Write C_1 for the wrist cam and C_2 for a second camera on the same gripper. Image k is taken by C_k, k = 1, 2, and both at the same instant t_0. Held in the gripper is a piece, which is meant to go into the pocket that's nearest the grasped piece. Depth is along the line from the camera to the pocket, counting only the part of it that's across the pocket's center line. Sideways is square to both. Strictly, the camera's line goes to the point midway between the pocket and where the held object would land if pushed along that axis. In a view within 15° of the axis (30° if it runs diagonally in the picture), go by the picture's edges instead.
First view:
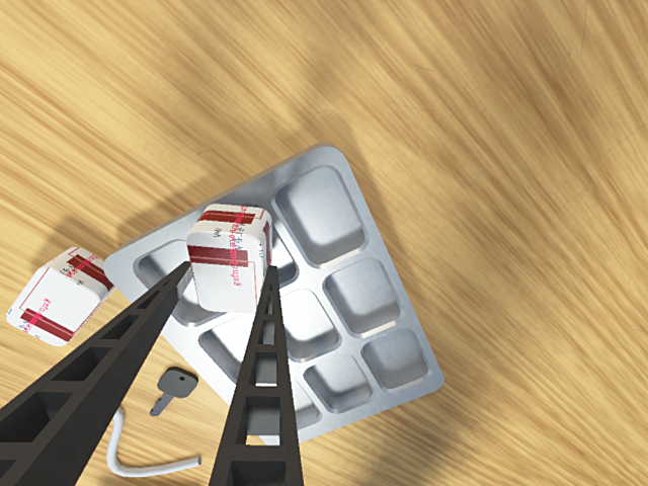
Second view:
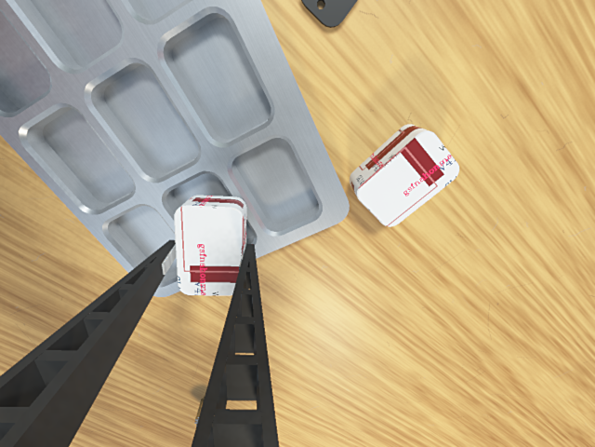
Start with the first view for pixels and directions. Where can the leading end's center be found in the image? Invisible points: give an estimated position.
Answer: (241, 246)
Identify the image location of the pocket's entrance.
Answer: (251, 254)
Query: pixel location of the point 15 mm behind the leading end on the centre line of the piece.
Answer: (233, 263)
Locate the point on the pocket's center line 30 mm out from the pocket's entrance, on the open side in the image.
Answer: (242, 283)
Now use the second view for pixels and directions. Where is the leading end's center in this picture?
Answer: (217, 236)
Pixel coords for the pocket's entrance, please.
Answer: (211, 220)
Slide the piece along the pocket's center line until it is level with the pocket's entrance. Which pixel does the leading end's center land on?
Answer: (219, 232)
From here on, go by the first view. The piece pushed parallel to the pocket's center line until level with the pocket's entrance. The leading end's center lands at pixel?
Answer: (242, 242)
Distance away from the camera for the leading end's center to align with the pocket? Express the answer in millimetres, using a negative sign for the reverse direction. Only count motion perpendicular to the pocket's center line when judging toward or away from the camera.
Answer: +5.8
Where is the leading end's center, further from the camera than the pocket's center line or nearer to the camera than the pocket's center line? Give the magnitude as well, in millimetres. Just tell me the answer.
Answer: 5.8 mm nearer
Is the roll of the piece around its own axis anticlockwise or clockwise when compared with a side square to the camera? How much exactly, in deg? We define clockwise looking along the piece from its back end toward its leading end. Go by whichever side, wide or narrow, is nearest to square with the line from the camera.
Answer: 22° anticlockwise
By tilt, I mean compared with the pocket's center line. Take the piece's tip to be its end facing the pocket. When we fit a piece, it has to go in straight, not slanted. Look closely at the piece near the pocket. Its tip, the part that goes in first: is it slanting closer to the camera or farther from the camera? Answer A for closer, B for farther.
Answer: A
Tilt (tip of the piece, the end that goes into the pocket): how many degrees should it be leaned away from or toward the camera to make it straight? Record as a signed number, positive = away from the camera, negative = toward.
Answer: 11°
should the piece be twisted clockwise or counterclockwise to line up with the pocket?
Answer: counterclockwise
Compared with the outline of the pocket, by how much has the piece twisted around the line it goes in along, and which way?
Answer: Clockwise, 31°.
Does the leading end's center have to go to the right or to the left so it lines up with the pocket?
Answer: Right
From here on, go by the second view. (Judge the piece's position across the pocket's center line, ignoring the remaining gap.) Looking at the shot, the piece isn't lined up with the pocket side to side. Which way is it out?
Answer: Right
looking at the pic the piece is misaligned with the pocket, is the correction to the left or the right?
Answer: to the left
